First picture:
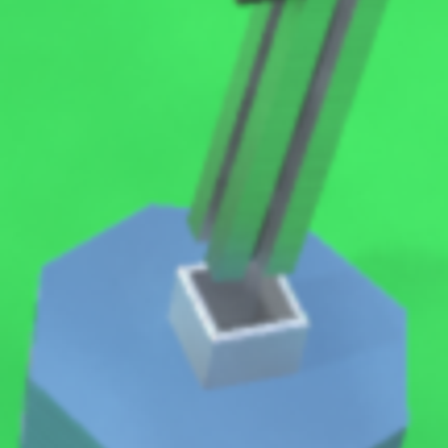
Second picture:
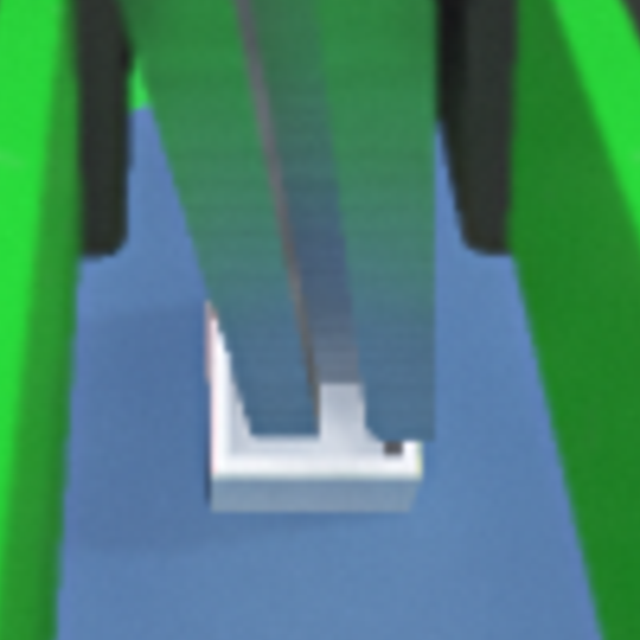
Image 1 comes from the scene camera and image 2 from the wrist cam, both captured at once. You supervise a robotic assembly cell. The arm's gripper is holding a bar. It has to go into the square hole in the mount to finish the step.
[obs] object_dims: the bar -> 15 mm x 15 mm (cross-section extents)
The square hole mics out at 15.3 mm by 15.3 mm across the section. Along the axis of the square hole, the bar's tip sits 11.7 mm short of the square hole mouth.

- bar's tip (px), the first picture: (239, 247)
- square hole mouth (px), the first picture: (243, 294)
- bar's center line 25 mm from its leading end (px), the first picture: (271, 148)
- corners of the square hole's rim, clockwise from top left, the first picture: (188, 271), (267, 257), (298, 318), (218, 333)
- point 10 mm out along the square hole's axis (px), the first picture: (250, 257)
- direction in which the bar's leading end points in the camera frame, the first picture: [-0.07, 0.72, 0.69]
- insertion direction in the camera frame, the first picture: [0.02, 0.71, 0.70]
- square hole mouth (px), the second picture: (311, 361)
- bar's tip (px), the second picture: (340, 340)
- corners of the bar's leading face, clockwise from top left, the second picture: (251, 248), (424, 247), (436, 440), (252, 439)
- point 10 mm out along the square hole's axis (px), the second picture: (316, 328)
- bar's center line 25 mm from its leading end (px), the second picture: (327, 244)
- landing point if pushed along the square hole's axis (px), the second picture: (333, 378)
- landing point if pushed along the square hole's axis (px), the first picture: (230, 291)

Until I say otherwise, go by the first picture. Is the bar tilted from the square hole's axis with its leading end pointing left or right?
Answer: left

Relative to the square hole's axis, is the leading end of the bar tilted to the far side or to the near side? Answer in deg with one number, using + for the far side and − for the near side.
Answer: -2.8

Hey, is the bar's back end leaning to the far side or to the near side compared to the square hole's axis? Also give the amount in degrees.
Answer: 2.8 degrees to the far side

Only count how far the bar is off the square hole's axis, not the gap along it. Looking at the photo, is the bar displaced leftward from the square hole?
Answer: Yes

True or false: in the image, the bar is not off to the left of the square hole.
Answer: False
